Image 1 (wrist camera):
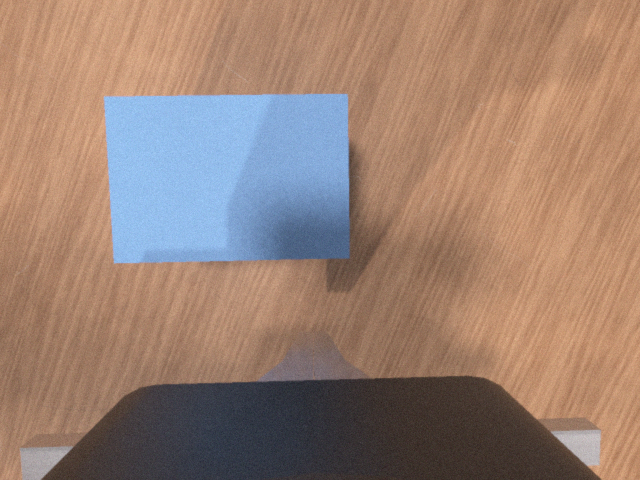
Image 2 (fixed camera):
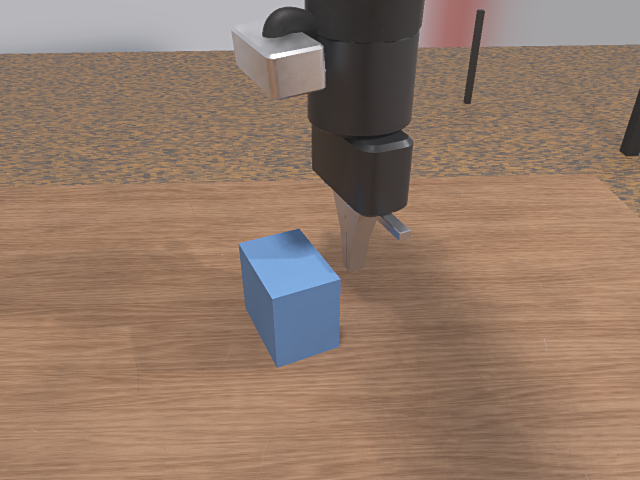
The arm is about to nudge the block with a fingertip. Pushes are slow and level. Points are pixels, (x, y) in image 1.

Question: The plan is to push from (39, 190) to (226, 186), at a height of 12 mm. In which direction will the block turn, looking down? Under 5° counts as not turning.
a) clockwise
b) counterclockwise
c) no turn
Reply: c
